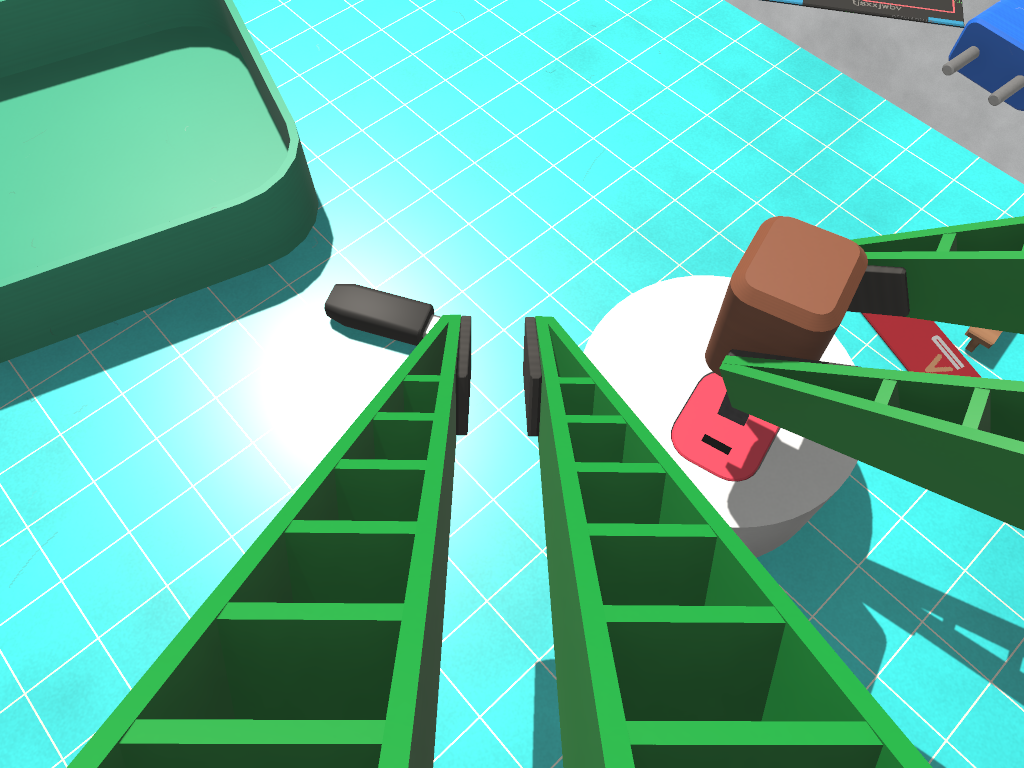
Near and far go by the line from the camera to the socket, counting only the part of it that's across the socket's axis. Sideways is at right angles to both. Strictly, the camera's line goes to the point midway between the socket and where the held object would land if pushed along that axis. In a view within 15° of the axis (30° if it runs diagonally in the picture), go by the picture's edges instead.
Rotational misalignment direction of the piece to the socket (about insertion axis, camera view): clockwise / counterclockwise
counterclockwise
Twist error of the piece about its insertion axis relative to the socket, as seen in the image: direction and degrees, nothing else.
counterclockwise 2°
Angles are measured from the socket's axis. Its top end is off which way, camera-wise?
Away from the camera.
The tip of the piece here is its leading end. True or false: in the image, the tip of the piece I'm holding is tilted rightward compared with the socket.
True
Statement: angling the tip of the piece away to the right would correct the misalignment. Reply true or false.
false
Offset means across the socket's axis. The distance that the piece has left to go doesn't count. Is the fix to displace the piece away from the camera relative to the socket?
No
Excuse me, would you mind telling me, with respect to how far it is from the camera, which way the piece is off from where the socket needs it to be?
Too far from the camera
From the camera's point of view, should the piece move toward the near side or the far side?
Toward the near side.
